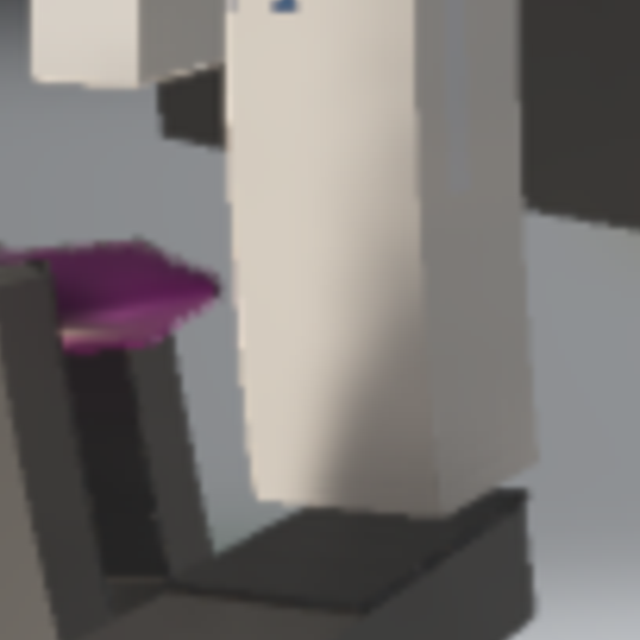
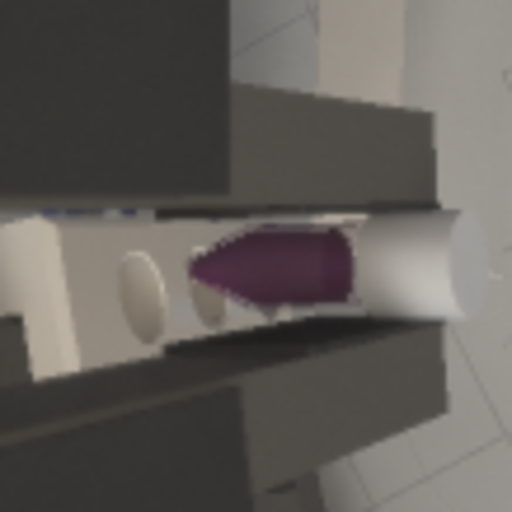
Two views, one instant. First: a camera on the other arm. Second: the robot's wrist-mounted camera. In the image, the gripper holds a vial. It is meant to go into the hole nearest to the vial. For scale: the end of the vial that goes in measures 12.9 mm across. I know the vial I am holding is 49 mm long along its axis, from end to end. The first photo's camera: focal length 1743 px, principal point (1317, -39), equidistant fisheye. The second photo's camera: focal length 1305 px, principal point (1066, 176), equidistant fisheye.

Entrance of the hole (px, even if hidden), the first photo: (284, 263)
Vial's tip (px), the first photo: (218, 286)
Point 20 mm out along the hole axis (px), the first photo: (153, 256)
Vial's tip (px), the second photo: (191, 268)
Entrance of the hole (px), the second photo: (143, 297)
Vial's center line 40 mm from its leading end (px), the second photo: (415, 264)
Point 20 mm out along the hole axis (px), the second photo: (247, 277)
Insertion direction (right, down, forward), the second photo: [-0.97, 0.18, -0.17]
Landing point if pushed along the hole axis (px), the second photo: (129, 281)
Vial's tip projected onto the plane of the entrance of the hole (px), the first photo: (299, 291)

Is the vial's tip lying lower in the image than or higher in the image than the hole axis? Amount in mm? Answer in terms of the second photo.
Higher, 3 mm

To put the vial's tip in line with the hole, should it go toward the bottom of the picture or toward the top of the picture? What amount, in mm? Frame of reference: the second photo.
Down, 3 mm

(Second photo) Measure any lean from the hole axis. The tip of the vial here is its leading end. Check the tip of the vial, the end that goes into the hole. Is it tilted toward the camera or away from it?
Away from it

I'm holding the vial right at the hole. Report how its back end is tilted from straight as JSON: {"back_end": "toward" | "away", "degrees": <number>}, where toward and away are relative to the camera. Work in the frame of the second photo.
{"back_end": "toward", "degrees": 6}

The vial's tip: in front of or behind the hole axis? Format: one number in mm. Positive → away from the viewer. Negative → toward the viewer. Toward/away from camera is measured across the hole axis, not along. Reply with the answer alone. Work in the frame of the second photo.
-3

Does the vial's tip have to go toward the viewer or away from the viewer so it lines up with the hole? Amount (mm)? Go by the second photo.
Away, 3 mm

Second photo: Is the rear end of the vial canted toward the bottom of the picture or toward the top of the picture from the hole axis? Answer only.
Down

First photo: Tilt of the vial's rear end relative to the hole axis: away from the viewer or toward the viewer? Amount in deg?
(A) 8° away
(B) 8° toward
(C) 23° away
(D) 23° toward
B

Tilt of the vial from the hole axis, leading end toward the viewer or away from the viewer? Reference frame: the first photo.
Away
